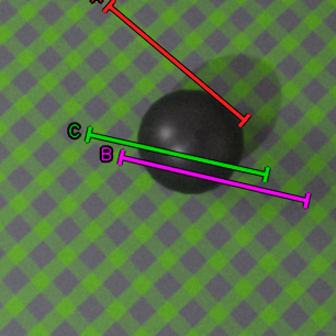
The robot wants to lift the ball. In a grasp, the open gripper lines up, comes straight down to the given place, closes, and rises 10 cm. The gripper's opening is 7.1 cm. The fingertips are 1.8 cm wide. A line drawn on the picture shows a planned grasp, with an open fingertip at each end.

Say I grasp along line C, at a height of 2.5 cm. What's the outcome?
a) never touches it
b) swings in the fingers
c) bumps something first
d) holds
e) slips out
d
